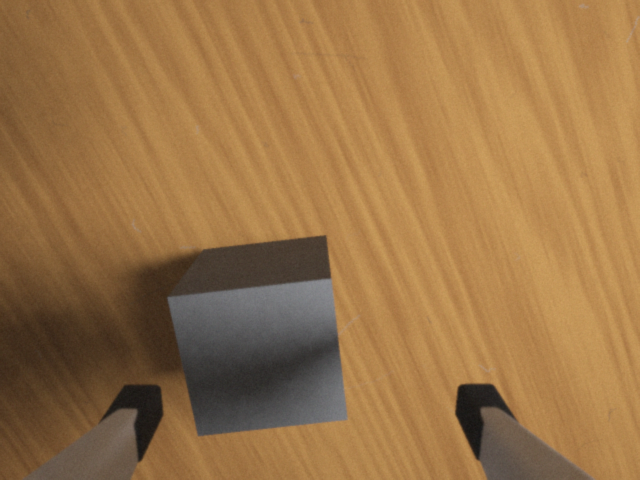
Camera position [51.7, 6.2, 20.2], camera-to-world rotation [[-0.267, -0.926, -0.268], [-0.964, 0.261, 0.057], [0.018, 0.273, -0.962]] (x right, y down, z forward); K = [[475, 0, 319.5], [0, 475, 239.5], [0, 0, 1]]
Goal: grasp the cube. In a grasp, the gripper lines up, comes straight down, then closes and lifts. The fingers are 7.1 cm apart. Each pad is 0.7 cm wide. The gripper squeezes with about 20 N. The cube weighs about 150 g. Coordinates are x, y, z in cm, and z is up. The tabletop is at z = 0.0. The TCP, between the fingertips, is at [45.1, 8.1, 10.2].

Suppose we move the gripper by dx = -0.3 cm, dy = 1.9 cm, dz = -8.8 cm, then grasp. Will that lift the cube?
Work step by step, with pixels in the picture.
Open fingertips: [184, 293] and [352, 293]
Their height above the table: 1.4 cm
Way in: clear.
The fingers overlap it by 4.1 cm from their tips.
Width at the pads: 5.5 cm
Once gripped, the pads press on it about 5° from head-on.
Weight: about 150 g
Center of mass: [268, 325], 0.9 cm horizontally from the middle of where it's gripped
The pads can hold that.
Answer: Yes.
